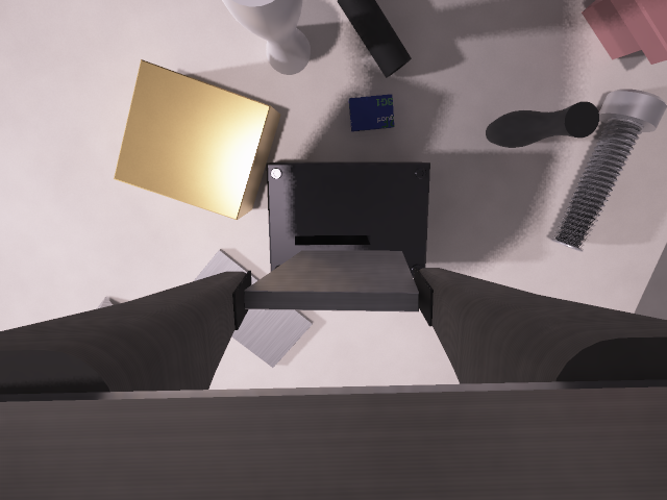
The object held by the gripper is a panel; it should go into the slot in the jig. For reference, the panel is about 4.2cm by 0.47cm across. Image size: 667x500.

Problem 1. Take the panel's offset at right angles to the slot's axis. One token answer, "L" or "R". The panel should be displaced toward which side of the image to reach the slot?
L
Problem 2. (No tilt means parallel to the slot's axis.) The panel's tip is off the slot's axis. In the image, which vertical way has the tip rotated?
Down
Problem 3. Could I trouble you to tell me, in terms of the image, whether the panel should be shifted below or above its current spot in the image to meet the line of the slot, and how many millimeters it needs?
Below, 5.3 mm
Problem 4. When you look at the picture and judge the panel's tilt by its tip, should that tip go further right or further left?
The tip should go further left.
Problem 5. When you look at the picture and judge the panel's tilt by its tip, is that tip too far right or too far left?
The tip is too far right.
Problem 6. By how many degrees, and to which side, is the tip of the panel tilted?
6.5° to the right
